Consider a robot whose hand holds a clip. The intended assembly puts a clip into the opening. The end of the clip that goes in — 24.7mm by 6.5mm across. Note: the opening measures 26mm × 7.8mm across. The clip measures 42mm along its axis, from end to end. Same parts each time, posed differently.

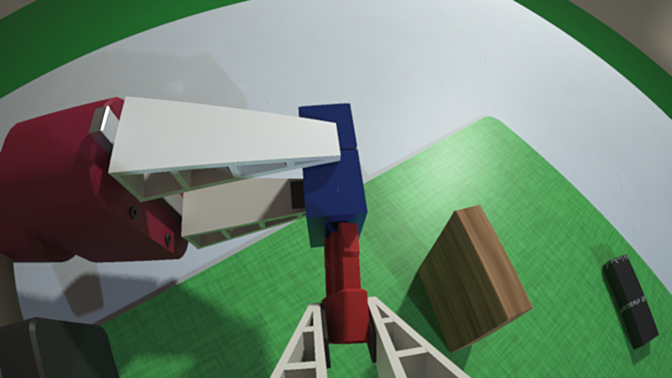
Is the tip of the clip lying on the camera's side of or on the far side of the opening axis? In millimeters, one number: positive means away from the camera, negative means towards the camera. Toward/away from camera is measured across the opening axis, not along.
-1.2

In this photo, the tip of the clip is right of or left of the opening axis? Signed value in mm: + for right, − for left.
+1.6

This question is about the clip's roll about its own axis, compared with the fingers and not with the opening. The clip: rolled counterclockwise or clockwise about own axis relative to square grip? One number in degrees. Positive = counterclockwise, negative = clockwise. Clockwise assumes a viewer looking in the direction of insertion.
-15

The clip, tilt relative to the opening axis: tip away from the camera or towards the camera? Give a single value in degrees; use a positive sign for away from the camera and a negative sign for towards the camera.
0

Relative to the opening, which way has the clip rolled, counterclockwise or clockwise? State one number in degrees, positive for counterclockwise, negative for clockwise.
-15
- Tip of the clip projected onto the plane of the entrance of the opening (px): (339, 231)

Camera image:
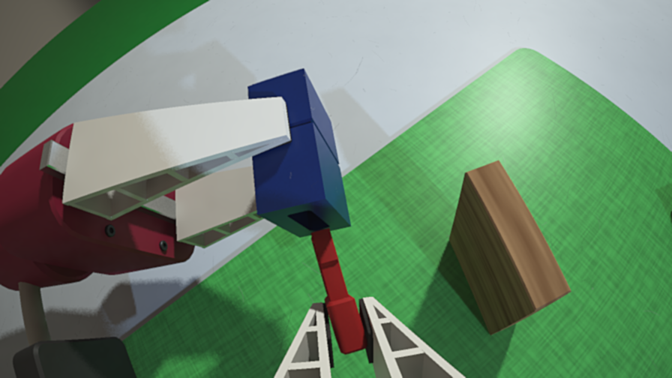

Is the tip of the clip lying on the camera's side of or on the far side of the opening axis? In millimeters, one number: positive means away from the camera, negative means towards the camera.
+11.3

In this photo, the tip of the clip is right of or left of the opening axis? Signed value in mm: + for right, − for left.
+2.4

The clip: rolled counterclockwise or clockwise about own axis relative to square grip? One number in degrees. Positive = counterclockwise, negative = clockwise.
-1

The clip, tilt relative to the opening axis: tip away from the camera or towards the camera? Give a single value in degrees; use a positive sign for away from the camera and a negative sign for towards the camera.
-8

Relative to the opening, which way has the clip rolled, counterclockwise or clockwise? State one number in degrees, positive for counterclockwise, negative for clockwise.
-15
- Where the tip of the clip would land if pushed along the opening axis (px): (318, 228)

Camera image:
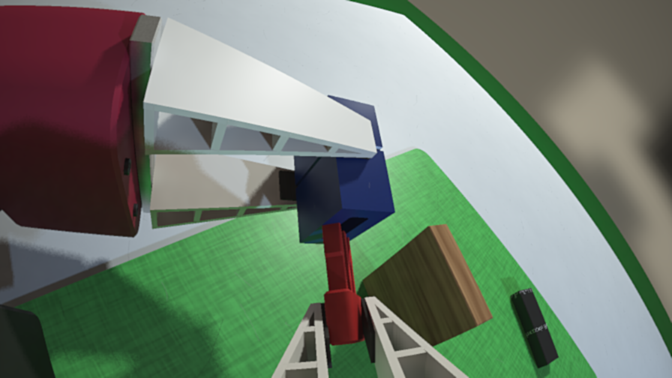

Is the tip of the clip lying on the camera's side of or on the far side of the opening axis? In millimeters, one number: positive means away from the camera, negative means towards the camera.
+2.4

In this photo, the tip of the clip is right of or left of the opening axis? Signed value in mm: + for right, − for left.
-2.7

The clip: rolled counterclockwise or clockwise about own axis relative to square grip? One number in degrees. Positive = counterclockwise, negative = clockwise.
+13

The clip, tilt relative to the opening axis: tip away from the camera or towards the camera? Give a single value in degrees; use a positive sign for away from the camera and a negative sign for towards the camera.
0

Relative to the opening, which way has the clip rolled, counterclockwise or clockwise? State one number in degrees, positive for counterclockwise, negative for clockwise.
+37
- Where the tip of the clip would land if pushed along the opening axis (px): (336, 232)

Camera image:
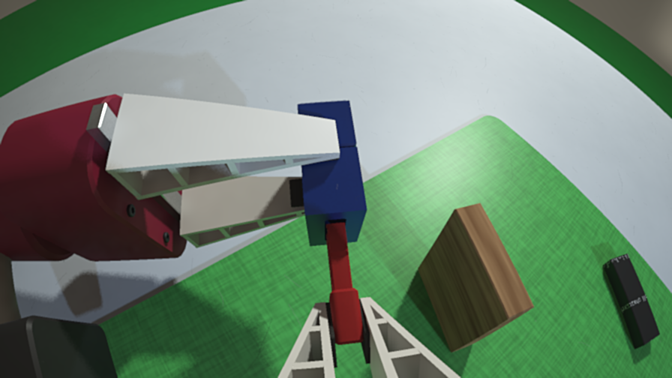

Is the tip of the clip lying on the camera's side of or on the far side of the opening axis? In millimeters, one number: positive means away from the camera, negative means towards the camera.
0.0

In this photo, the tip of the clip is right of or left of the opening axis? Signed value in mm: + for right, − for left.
0.0

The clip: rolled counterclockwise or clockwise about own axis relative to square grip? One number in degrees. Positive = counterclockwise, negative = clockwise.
0

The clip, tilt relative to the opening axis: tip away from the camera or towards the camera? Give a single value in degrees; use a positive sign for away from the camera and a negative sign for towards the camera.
0

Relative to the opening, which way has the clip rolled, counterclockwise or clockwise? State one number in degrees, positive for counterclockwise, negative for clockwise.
0
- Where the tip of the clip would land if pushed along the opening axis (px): (334, 230)

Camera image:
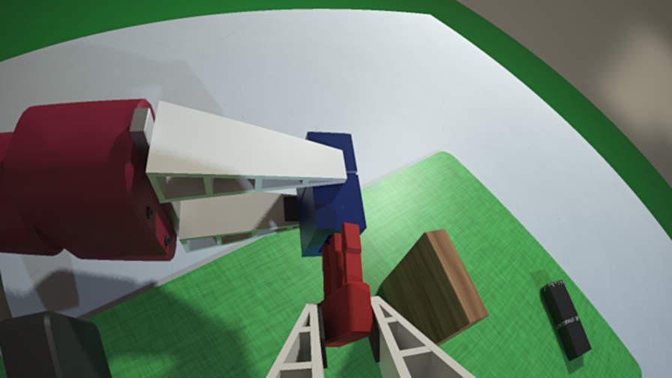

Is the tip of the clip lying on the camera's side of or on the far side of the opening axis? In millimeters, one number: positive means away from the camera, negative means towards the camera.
-17.0

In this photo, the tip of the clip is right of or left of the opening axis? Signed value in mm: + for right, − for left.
+3.9

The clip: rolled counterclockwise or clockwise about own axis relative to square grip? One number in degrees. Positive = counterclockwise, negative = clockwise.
-22

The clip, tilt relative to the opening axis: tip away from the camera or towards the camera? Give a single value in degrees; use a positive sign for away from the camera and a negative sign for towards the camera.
+8

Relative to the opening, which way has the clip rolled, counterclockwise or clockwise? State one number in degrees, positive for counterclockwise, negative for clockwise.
-10
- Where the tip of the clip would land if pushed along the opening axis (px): (338, 230)

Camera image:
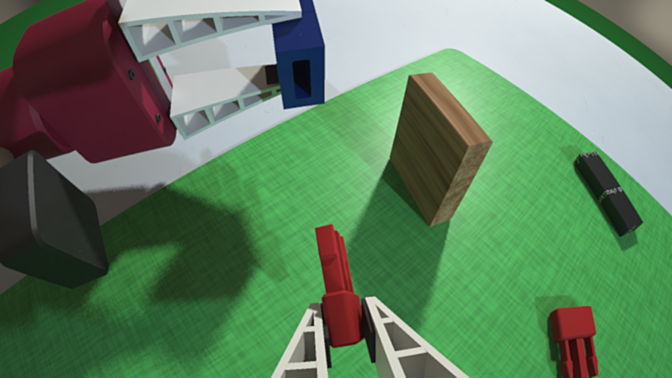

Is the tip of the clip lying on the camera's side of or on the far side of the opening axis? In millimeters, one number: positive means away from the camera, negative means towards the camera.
+8.5

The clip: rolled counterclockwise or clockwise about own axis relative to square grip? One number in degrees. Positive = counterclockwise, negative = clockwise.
+14

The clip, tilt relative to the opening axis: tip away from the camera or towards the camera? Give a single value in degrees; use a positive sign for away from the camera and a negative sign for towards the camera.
-2

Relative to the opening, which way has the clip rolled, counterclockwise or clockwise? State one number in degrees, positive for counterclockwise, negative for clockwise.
+14
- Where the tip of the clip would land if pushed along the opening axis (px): (303, 92)

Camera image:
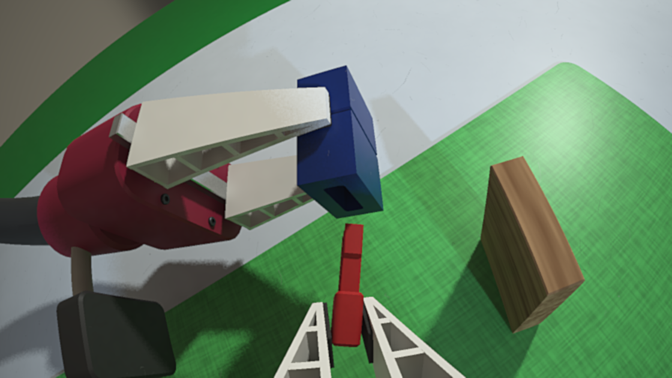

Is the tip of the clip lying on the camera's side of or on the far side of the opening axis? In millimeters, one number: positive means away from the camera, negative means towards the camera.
+6.7

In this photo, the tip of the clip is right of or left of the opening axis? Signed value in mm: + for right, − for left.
+1.8

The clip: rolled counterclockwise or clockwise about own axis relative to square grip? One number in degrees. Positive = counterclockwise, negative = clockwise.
0

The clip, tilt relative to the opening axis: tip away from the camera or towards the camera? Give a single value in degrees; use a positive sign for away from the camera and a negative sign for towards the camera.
-2

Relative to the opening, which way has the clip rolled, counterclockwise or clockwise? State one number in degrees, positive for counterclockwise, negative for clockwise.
-22
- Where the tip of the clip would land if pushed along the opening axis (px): (350, 205)

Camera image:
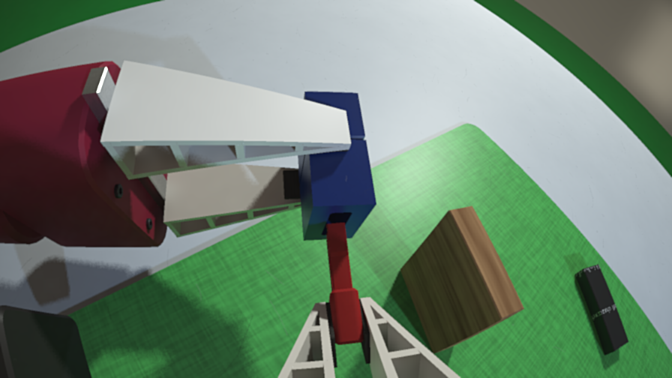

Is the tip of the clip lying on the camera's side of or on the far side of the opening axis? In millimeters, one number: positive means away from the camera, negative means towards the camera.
+5.0

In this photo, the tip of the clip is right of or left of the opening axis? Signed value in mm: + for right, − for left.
-0.5

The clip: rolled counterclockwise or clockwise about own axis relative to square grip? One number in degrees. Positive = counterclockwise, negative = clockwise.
0

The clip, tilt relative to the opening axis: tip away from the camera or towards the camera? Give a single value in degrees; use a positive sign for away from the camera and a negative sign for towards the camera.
+1

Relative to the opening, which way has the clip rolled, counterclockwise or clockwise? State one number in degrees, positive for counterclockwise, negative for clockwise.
+8
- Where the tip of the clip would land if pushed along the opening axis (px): (334, 228)
